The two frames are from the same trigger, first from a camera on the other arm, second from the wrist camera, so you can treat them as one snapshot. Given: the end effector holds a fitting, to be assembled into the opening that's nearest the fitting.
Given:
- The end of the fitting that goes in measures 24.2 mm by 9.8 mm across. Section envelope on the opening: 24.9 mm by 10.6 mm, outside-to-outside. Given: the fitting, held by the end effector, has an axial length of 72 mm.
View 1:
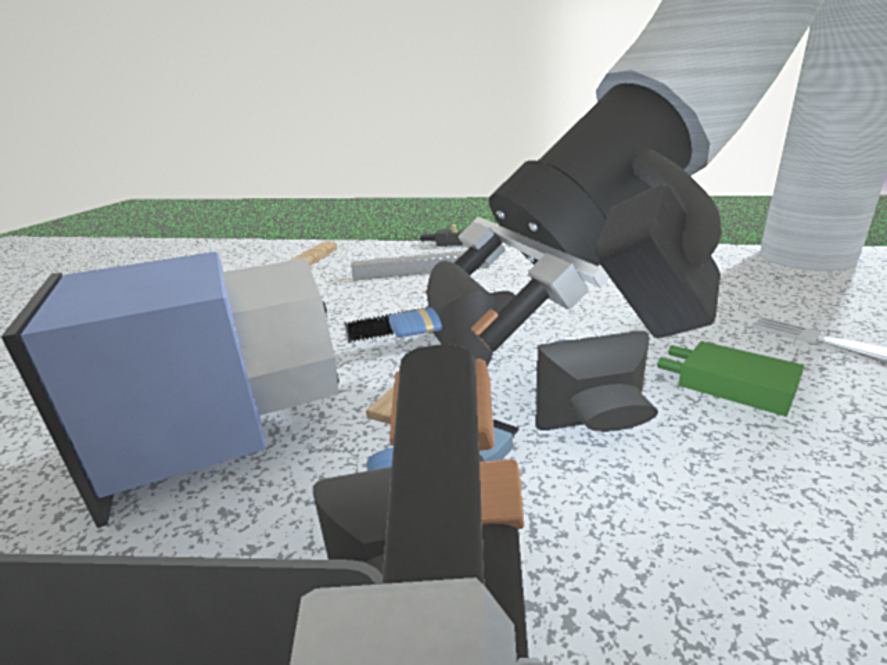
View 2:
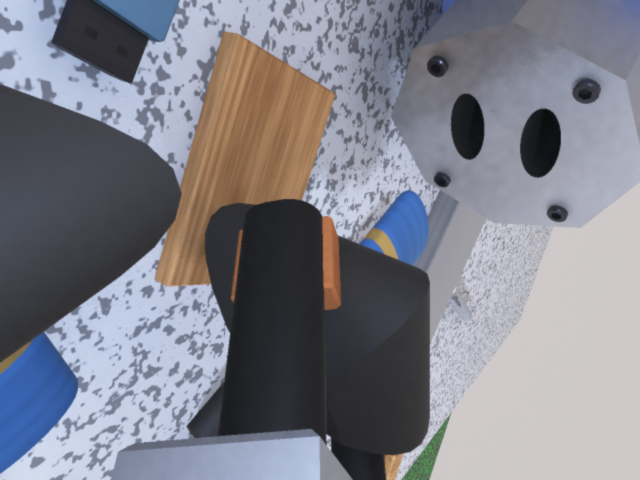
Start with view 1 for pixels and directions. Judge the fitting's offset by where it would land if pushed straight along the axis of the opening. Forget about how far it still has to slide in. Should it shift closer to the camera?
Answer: No
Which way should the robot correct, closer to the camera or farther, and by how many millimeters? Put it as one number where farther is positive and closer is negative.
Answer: +1 mm
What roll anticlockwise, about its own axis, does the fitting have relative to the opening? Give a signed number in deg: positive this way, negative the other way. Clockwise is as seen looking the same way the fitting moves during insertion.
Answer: 0
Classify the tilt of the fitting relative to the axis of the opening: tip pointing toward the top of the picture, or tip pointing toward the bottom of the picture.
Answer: up
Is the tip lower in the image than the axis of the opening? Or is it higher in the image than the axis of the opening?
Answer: higher
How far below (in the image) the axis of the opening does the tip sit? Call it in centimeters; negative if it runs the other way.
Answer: -0.2
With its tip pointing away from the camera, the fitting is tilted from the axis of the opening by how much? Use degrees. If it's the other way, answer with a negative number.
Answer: 5
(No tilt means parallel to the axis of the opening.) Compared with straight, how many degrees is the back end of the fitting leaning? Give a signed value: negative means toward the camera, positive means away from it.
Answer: -5°
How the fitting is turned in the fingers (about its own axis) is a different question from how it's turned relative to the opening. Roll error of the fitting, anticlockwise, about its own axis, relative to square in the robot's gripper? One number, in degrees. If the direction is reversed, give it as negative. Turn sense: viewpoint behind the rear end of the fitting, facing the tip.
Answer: 0
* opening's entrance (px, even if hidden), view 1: (323, 347)
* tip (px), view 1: (393, 326)
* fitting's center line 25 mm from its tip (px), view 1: (437, 318)
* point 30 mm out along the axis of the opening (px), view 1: (379, 334)
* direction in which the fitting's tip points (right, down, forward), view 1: [-0.94, 0.19, -0.28]
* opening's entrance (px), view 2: (467, 128)
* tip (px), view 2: (412, 223)
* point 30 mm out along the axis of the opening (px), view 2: (419, 197)
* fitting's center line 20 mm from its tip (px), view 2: (372, 276)
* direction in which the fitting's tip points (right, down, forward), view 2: [0.58, -0.65, 0.49]
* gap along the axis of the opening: 3.9 cm
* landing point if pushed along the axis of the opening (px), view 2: (475, 130)
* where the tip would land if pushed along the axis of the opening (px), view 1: (322, 342)
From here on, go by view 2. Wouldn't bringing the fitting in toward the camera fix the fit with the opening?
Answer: No
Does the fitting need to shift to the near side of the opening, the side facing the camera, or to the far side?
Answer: far
